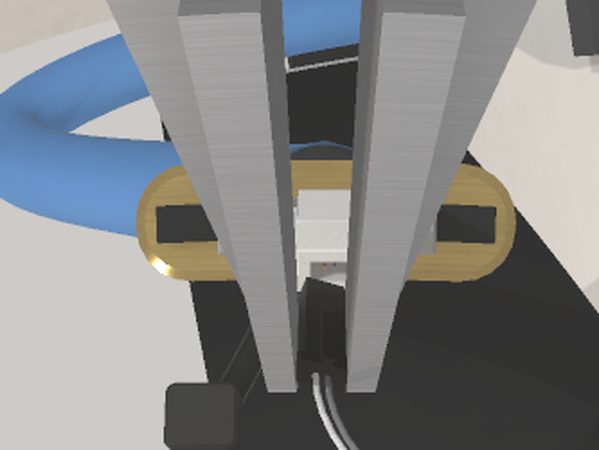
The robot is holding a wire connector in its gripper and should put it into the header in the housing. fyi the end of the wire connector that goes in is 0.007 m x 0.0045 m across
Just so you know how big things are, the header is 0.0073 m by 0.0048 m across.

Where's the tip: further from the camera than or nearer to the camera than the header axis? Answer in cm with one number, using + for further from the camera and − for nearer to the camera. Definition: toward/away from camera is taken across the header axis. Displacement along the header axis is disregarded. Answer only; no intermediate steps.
-0.72

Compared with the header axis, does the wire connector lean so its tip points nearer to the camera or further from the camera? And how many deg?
0 degrees

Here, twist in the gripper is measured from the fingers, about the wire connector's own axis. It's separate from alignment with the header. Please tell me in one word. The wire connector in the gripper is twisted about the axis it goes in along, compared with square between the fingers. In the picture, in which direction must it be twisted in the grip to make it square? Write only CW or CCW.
CCW

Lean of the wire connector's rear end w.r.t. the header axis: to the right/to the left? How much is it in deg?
0 degrees

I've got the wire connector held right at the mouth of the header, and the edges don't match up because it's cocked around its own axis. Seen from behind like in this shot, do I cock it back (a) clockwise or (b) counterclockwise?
b

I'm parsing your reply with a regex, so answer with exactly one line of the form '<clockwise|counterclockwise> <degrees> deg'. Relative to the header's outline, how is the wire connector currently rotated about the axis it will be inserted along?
clockwise 19 deg

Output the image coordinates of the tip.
[321, 290]

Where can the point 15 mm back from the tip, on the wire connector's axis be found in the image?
[321, 347]

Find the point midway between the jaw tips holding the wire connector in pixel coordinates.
[321, 353]

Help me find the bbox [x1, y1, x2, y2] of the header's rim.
[310, 262, 348, 281]

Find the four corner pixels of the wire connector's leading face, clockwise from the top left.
[306, 275], [344, 285], [336, 304], [298, 294]

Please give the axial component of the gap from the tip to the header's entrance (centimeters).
1.49

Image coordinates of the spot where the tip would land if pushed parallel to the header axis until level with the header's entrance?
[321, 242]
